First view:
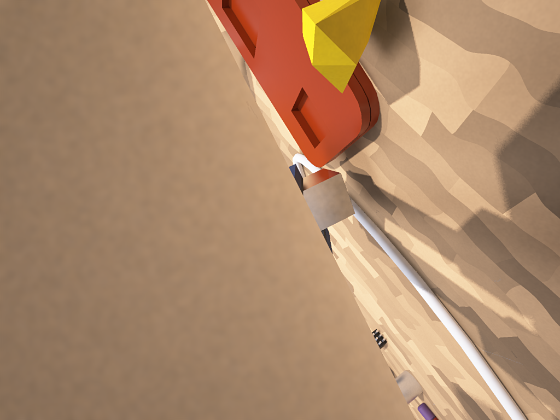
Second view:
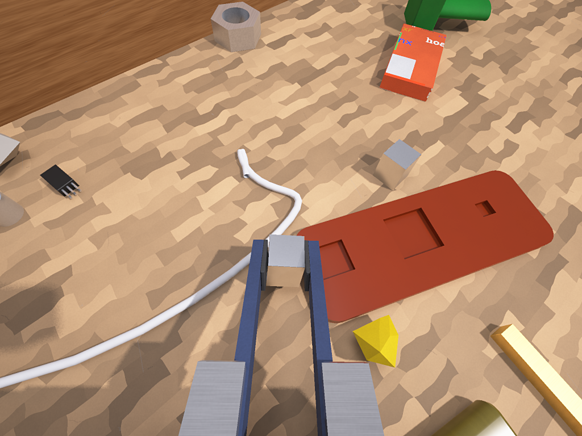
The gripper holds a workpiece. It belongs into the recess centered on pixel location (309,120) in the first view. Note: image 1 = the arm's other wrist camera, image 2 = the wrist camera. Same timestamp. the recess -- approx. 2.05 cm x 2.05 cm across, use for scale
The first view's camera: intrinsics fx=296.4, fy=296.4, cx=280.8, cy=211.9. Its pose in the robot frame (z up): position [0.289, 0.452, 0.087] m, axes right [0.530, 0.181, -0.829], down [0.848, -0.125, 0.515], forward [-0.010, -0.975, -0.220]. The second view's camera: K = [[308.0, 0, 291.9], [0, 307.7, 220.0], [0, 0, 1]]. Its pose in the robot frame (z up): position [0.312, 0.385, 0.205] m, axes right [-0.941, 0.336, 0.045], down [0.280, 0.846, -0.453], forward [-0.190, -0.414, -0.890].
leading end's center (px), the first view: [338, 189]
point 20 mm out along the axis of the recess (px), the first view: [269, 142]
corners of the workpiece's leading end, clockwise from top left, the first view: [323, 168], [341, 172], [355, 213], [336, 204]
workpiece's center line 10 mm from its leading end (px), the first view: [317, 200]
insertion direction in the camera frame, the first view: [0.83, -0.51, 0.22]
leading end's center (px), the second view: [282, 271]
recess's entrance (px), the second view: [332, 258]
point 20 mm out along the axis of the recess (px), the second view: [338, 246]
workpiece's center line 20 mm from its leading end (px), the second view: [285, 255]
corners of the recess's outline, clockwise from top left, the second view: [311, 248], [341, 239], [355, 269], [323, 280]
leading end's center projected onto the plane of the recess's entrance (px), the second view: [282, 274]
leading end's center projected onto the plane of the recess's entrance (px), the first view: [347, 184]

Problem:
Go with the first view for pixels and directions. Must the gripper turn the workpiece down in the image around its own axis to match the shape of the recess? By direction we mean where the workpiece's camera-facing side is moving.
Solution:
no

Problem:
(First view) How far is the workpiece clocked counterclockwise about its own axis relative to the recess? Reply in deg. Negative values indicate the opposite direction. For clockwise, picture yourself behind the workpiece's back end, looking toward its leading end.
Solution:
-20

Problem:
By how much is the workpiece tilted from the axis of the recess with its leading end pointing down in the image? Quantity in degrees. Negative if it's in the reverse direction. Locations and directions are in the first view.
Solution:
5

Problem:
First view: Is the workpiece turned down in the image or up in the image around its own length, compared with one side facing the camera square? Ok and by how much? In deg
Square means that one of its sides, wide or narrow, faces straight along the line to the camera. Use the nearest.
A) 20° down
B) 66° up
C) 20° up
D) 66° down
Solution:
A

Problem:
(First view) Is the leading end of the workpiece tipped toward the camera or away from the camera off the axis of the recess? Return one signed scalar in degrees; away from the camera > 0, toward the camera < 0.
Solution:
-7

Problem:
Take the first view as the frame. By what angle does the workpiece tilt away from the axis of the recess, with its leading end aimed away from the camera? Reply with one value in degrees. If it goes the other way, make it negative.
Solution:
-7

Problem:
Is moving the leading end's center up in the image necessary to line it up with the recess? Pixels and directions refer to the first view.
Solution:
yes

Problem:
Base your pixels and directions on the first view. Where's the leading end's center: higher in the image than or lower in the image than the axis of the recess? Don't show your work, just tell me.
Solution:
lower

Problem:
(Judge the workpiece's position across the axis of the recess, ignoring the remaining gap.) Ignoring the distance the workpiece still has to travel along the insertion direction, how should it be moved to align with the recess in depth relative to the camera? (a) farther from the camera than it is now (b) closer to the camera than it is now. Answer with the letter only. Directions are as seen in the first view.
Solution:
a
